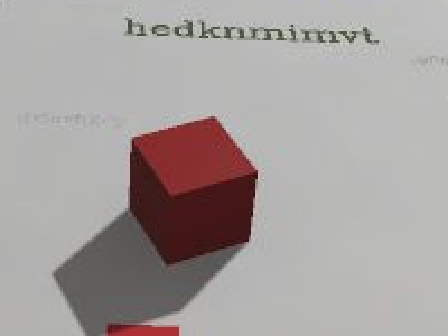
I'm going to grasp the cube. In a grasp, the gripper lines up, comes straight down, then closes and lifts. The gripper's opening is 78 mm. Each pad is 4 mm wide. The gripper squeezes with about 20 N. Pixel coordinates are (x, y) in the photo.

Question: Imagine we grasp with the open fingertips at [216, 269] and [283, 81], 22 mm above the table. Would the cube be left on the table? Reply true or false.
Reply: true
